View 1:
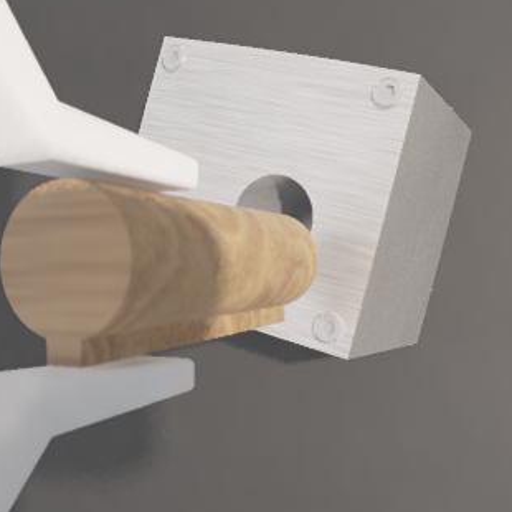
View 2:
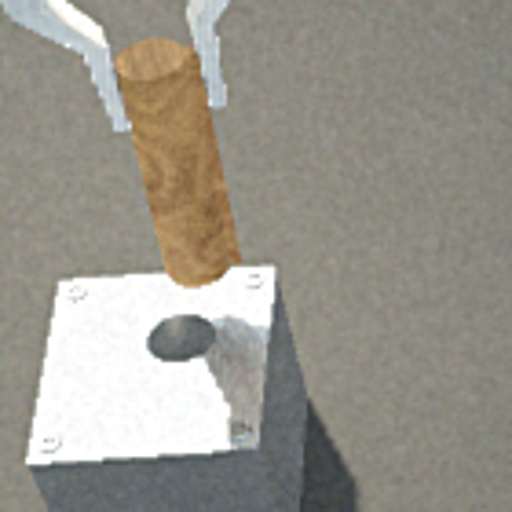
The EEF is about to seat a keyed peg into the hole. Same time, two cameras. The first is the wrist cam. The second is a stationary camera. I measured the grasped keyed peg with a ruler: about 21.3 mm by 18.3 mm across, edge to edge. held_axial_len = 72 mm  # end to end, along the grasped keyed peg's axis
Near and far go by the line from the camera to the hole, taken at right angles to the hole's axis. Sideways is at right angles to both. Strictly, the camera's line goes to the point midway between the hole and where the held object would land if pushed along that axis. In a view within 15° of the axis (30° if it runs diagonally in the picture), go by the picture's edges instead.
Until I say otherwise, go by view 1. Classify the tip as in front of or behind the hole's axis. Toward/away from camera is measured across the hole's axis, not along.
In front

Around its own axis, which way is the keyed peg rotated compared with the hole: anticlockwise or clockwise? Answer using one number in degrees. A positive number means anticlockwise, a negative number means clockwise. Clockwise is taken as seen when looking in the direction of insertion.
14.6

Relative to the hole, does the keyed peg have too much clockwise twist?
No.

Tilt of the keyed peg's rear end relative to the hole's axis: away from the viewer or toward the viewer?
Toward

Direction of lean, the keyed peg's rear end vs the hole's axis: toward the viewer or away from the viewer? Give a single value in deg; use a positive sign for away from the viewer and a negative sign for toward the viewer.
-6.0

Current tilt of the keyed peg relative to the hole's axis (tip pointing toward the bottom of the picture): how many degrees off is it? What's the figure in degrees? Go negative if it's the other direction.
-1.4
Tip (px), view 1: (273, 260)
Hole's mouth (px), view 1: (272, 217)
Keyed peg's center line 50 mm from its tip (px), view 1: (152, 259)
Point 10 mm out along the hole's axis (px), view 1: (252, 213)
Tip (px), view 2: (198, 267)
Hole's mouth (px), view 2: (180, 337)
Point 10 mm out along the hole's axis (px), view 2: (173, 314)
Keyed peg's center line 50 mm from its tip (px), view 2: (165, 125)
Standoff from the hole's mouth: 17 mm
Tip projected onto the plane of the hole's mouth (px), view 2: (210, 307)
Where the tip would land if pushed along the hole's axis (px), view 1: (306, 263)

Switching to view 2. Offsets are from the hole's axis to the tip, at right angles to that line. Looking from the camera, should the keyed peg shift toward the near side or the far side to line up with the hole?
Near side

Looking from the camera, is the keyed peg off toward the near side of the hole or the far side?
Far side
